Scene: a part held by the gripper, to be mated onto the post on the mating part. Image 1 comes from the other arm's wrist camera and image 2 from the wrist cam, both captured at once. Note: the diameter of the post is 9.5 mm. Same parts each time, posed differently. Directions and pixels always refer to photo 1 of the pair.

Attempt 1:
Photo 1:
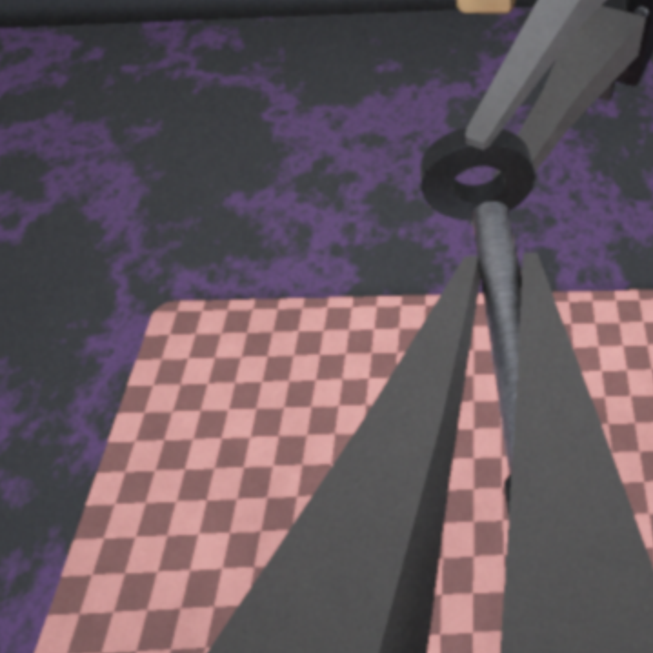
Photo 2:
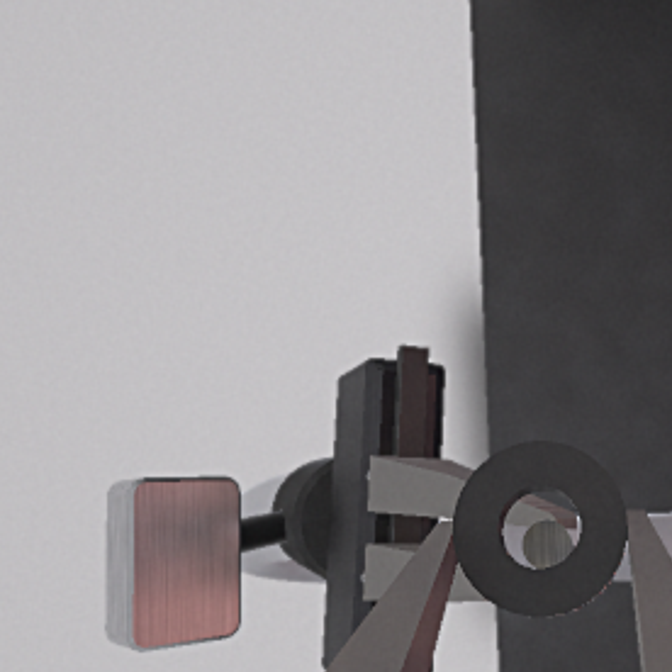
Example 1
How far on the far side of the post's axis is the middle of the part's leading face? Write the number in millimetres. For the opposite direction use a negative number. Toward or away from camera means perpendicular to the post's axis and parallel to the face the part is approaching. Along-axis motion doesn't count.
0

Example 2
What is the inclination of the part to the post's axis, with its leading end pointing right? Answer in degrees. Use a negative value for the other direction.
0

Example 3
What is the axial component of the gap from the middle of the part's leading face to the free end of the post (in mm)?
10 mm

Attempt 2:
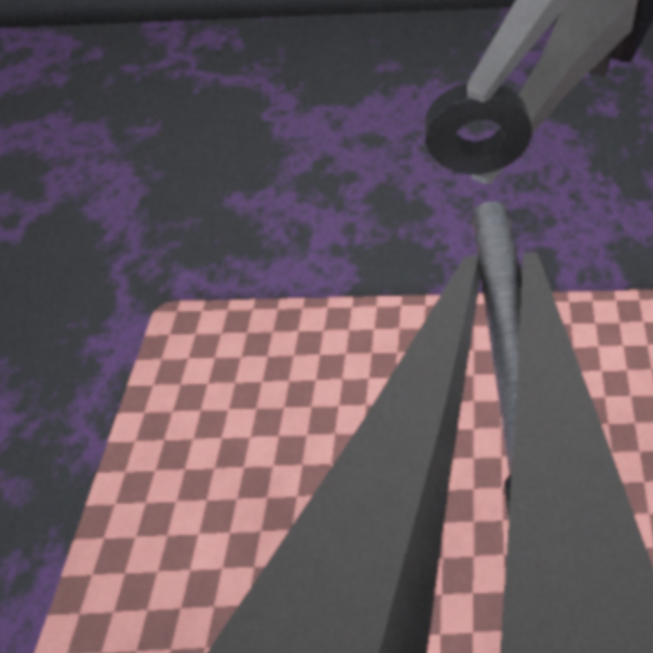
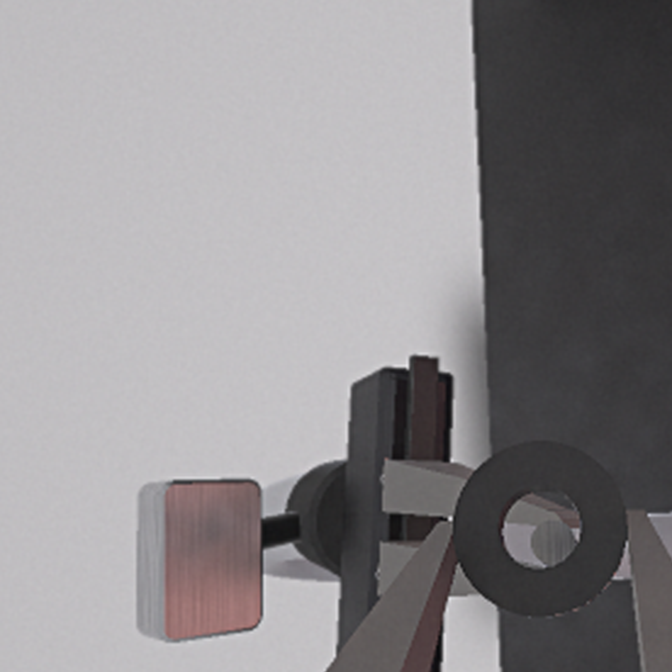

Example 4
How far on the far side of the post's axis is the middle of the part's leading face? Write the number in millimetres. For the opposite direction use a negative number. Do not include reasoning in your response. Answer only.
0

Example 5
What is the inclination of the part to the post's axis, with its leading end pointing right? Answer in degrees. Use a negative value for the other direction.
0

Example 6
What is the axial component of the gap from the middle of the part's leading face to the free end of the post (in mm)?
27 mm

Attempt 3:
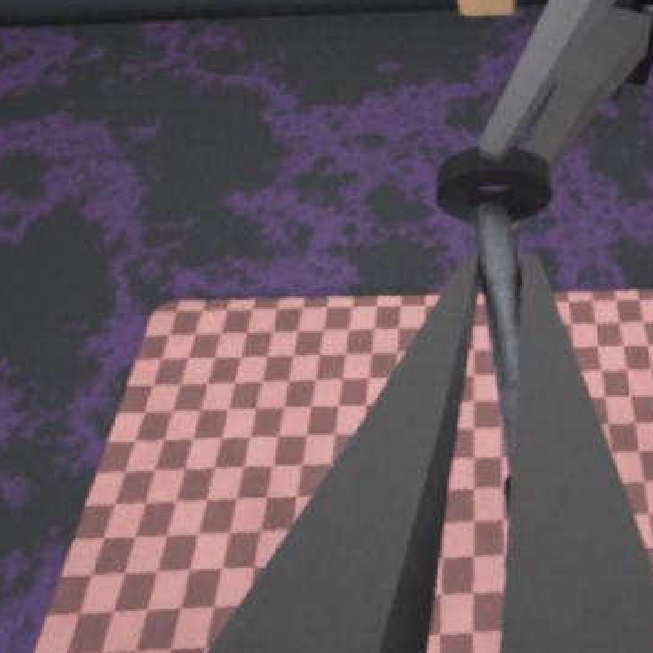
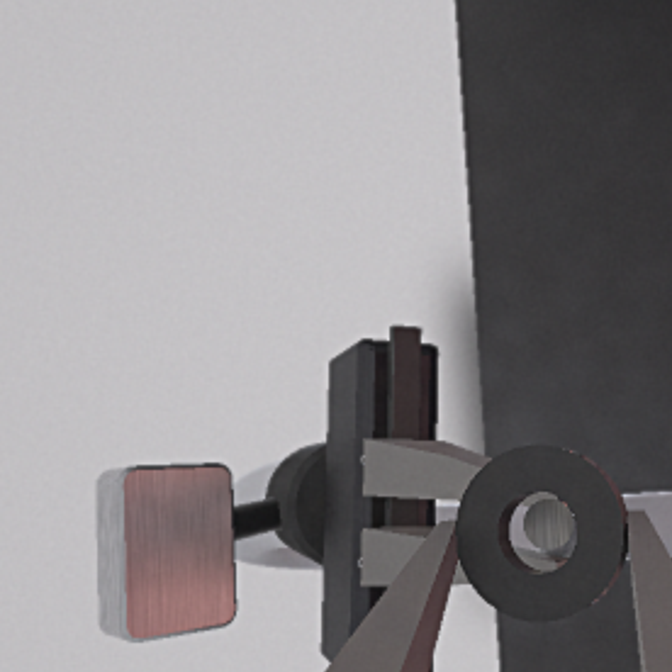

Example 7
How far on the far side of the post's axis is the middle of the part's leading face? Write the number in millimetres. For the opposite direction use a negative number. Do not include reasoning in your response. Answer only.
0

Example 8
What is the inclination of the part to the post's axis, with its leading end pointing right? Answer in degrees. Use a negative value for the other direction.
-7

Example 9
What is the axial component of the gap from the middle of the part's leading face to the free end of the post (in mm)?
5 mm

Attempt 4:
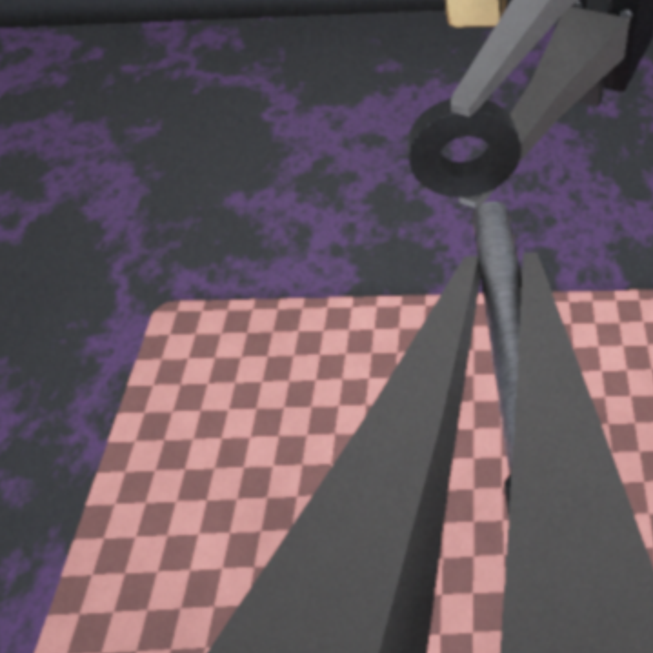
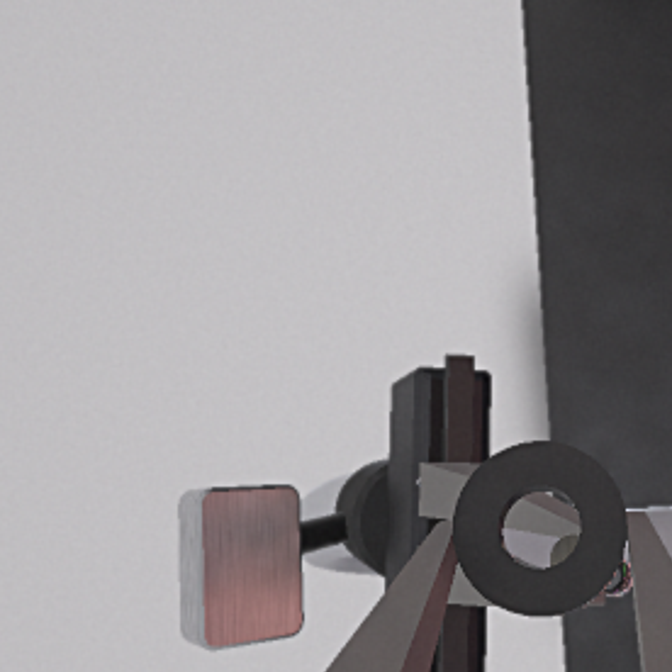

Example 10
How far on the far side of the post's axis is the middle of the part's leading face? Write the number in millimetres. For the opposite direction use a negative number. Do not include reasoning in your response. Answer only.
-3

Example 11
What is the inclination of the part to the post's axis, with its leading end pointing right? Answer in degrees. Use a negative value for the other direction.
1

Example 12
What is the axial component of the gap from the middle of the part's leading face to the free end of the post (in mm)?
18 mm

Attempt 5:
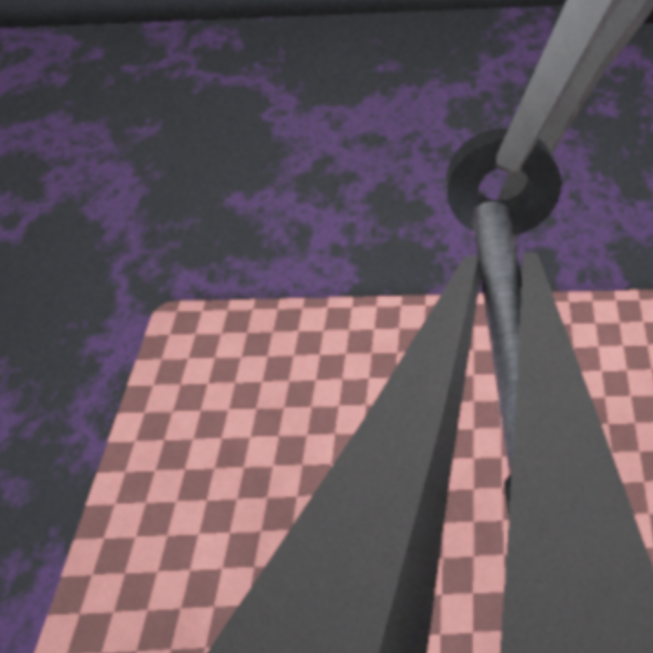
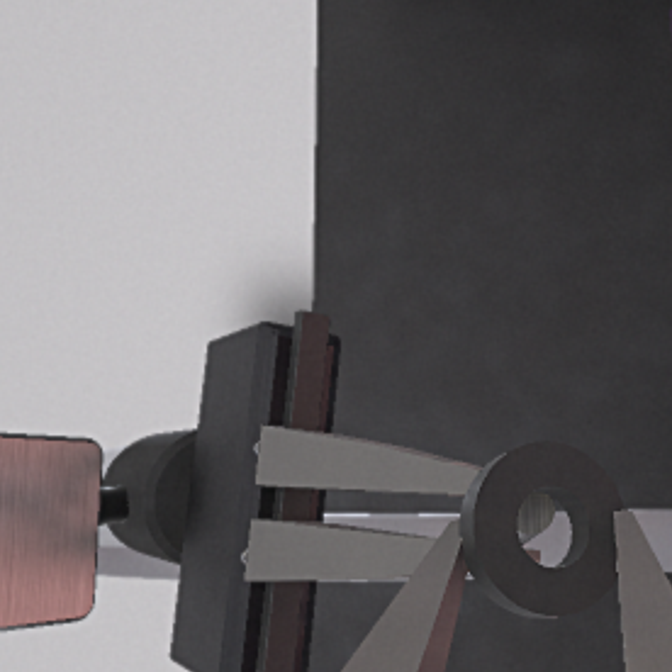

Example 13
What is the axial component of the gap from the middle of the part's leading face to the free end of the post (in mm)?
7 mm

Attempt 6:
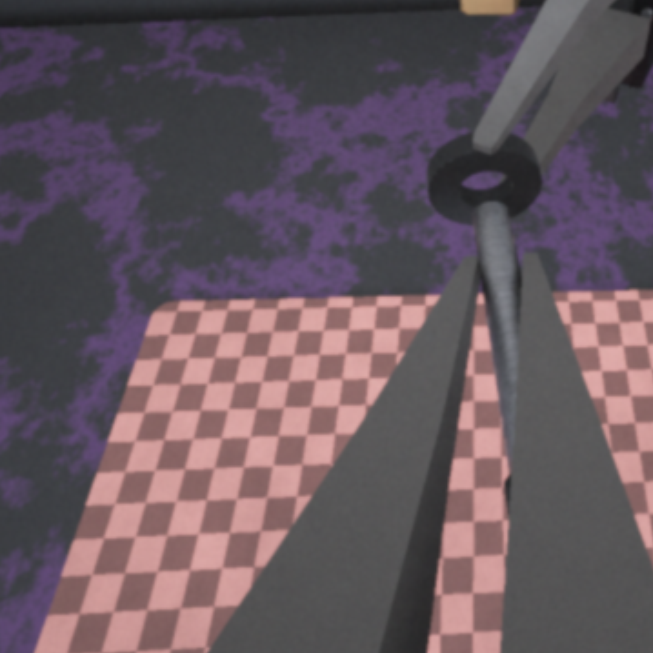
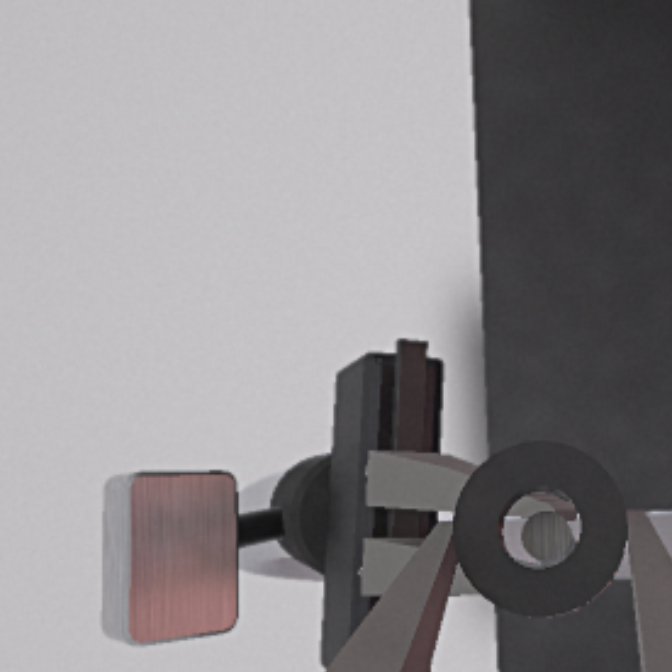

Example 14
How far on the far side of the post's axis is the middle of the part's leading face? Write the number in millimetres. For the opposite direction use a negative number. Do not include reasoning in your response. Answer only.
0

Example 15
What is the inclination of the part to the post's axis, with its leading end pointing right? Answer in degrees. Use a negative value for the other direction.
0

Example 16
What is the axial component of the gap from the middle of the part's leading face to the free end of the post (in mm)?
8 mm
